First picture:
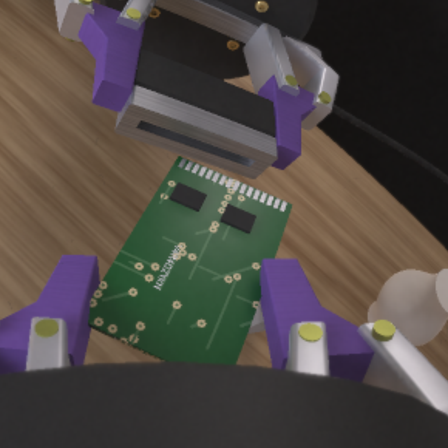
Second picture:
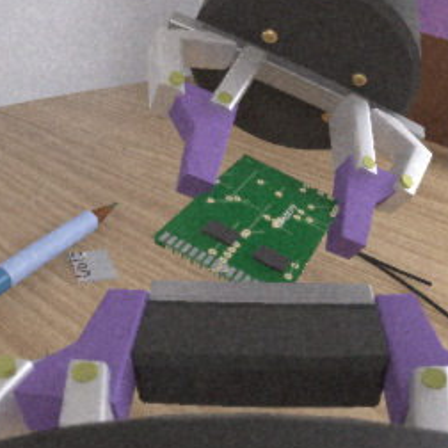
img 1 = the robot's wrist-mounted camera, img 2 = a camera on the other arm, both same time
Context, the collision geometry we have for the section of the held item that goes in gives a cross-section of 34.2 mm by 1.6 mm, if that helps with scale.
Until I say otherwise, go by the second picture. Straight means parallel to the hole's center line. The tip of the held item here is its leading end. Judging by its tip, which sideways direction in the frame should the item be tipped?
Right

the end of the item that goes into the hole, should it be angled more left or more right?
right

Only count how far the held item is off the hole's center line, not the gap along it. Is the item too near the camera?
Yes

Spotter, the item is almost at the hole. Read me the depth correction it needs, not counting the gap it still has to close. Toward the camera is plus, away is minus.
-1.2 mm

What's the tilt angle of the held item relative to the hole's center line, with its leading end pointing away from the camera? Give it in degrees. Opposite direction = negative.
3

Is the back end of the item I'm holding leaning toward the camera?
Yes.

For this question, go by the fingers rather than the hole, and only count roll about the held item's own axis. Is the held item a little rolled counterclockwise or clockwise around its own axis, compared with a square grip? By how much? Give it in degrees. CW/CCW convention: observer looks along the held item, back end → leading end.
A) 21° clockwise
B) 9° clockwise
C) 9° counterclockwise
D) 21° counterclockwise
B

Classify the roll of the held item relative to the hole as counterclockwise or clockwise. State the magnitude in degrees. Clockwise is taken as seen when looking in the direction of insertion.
counterclockwise, 18°

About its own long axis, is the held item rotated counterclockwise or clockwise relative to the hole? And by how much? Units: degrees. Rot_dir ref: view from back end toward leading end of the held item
counterclockwise, 18°
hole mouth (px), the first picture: (198, 144)
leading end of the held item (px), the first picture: (235, 181)
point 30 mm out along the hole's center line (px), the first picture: (192, 239)
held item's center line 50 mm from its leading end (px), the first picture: (160, 335)
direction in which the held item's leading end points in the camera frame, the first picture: [0.39, -0.69, 0.62]
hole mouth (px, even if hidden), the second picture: (261, 307)
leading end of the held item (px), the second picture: (214, 273)
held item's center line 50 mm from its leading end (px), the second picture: (287, 185)
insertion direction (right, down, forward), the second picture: [-0.03, 0.49, -0.87]
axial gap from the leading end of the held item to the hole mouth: 9.8 mm
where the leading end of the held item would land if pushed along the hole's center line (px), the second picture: (210, 299)
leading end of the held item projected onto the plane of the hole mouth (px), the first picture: (235, 152)

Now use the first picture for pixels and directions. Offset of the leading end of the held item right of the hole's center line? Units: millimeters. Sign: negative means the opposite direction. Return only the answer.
10.5

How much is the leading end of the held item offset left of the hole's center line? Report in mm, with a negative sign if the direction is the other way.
-10.5
